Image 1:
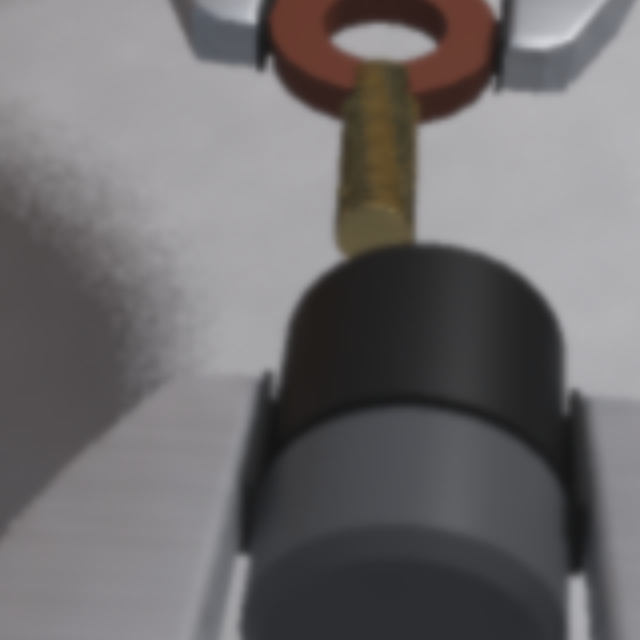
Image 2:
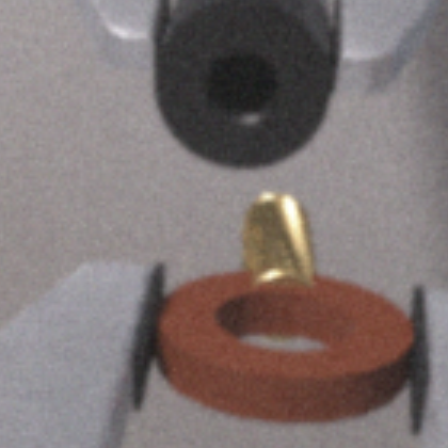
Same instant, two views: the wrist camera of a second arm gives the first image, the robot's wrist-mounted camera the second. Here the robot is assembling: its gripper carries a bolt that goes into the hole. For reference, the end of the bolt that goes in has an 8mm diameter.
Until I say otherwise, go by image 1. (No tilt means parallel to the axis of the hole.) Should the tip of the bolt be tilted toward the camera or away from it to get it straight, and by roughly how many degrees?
Toward the camera, 4°
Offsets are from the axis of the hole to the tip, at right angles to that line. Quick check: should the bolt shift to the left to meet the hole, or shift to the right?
It should shift to the right.
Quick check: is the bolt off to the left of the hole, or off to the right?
It's off to the left.
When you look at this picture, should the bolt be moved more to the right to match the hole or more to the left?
right
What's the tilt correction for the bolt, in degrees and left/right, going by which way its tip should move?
2° left
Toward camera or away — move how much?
7.6 mm toward the camera.
